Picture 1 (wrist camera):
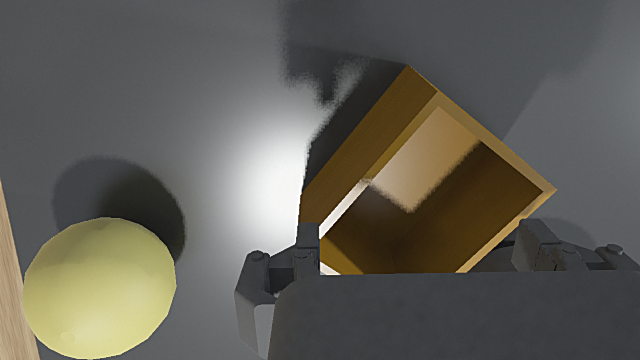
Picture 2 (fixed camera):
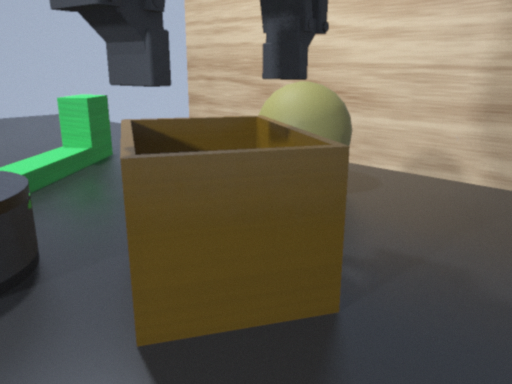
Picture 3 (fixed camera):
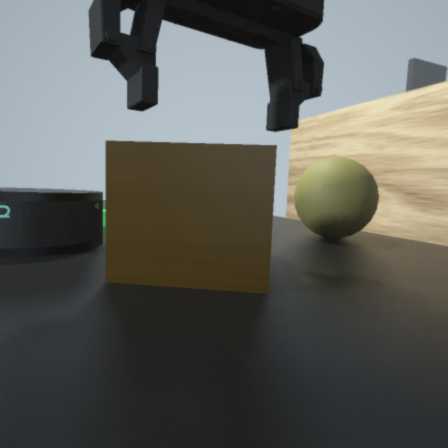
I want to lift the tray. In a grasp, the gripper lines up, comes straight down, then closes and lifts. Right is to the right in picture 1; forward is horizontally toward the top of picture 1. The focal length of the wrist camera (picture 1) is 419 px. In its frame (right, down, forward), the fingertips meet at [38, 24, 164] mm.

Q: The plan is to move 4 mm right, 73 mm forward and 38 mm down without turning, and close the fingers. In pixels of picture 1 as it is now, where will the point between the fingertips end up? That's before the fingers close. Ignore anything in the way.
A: [425, 35]

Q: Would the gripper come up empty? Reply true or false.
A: true

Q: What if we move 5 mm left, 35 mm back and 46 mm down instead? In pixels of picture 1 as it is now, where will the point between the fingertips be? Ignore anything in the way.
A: [383, 250]

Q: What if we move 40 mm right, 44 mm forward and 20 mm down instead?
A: [520, 117]
